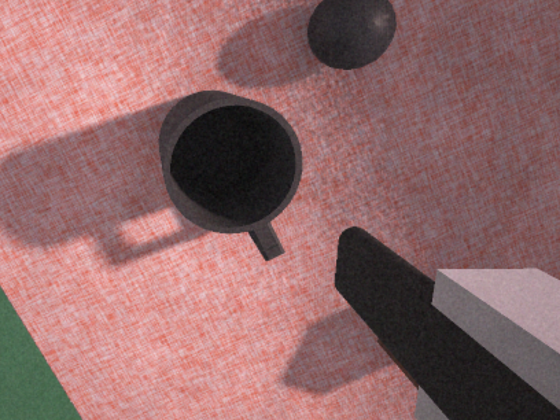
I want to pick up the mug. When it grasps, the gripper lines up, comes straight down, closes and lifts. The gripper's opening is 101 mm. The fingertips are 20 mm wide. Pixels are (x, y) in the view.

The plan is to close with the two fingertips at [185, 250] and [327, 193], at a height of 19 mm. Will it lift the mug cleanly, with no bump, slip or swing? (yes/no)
yes
